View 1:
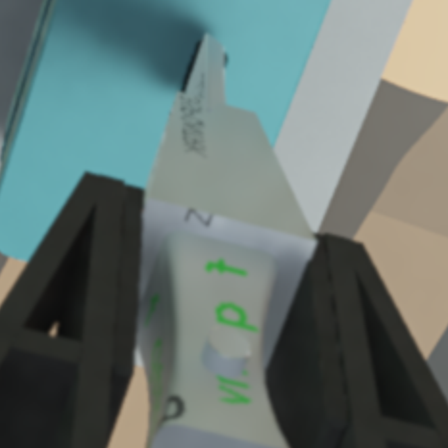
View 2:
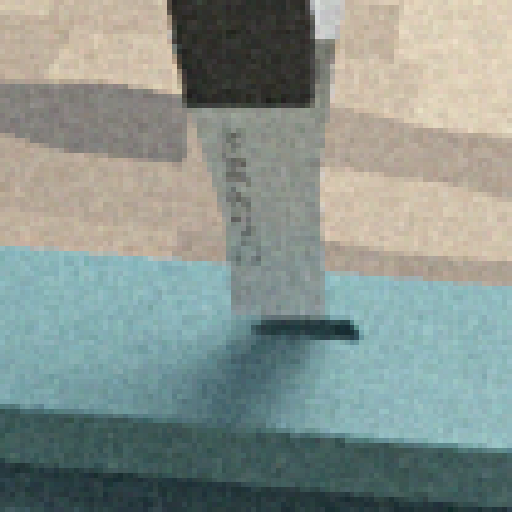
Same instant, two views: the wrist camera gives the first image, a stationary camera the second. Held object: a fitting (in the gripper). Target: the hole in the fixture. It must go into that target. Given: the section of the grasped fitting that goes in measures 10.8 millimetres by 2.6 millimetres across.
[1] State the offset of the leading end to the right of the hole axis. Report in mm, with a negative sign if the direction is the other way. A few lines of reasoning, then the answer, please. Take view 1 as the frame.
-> Leading end at (202, 73), hole at (200, 85)
Gap along the axis ≈ 2.4 mm
Pushed straight in, it lands at (202, 61)
Its miss has a component of 2.5 px right
Scale that way ≈ 8.47 px/mm
Offset = 2.5 / 8.47 = 0.3 mm
Answer: 0.3
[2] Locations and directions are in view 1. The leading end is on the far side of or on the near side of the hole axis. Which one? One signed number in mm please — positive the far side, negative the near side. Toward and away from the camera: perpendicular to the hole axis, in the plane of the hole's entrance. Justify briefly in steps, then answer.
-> View 1: leading end at (202, 73), hole at (200, 85)
View 2: leading end at (280, 310), hole at (308, 326)
Let g be the gap along the axis, d the offset away from view 1's camera, and s the offset to the right in view 1
s ≈ 0.3 mm
In view 1 it looks -1.3 mm out along the axis: 0.56 g + 0.83 d = -1.3
In view 2 it looks 1.7 mm out along the axis: 0.8 g + 0.14 d + 0.58 s = 1.7
Solving: g = 2.5 mm, d = -3.2 mm
Answer: -3.2
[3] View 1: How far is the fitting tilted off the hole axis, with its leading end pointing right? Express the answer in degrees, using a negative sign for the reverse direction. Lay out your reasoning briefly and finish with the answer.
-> Leading end at (202, 73)
50 mm back along its center line: (205, 363)
If it were straight, that would be at (205, 402)
The difference has a component of 0.1 px right
At about 11.68 px/mm, that's 0.1 / 11.68 = 0.0 mm
Its tail end leans asin(0.0 / 50) = 0° that way
Answer: 0
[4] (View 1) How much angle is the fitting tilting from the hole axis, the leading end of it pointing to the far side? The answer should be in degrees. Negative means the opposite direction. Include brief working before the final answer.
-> If it were straight, the fitting would be seen about 34° from end-on
It's seen about 29° from end-on
Its tail end leans 34 - 29 = 5° to the near side, so its leading end points to the far side
Answer: 5
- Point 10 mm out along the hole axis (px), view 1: (200, 136)
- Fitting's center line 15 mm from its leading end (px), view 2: (273, 201)
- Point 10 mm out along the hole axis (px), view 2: (311, 254)
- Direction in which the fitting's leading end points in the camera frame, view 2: [0.11, 0.82, 0.57]
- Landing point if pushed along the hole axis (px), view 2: (279, 327)
